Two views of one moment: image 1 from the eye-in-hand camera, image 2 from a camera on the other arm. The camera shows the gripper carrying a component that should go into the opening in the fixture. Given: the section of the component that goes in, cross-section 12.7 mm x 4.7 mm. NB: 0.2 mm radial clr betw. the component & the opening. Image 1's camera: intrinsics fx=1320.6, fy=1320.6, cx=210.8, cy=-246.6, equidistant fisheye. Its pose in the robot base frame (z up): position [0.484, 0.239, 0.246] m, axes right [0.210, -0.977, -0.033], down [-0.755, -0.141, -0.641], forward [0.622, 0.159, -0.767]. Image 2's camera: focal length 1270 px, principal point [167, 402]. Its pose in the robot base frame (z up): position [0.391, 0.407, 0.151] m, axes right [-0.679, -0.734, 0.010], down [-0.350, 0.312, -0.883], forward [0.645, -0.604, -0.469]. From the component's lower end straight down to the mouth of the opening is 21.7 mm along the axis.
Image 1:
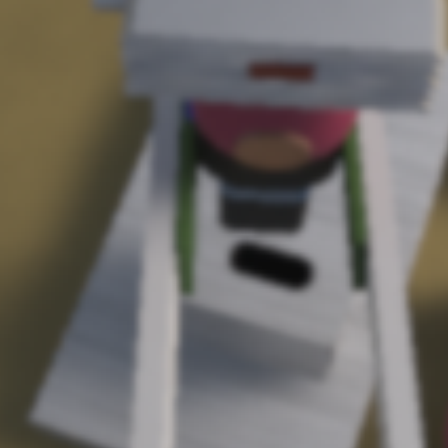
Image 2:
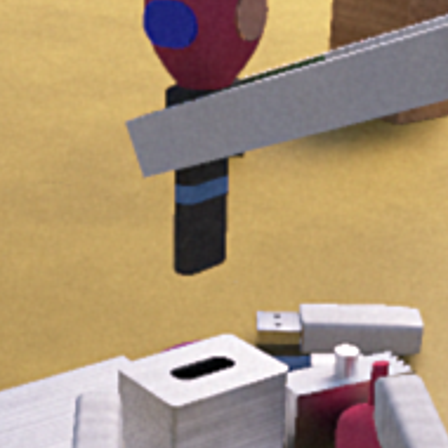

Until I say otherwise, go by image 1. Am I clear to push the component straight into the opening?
Not yet. Swing the component's upper end 2° to the left, pivoting on its tip. Twist it 15° clockwise, as seen from its upper end. Shift the component 2 mm to the right. Then guide it straight in.
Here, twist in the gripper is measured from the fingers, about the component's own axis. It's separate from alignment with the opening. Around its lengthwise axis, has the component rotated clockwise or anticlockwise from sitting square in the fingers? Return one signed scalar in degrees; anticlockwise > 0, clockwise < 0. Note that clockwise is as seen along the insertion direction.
-5
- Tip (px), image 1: [261, 219]
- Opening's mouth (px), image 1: [271, 265]
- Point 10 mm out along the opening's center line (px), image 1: [271, 246]
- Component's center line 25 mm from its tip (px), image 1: [268, 150]
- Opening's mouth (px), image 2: [203, 367]
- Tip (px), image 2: [199, 266]
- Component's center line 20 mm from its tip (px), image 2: [202, 160]
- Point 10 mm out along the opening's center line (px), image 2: [204, 321]
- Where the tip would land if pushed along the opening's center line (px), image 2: [197, 370]
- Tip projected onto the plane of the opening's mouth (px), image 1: [261, 264]
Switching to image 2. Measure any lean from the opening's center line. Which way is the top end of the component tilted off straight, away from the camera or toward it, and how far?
Away from the camera, 3 degrees
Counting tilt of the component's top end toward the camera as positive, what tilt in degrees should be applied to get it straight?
3°
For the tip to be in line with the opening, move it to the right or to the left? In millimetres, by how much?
Right, 1 mm
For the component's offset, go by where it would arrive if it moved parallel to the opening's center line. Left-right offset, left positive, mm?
1 mm
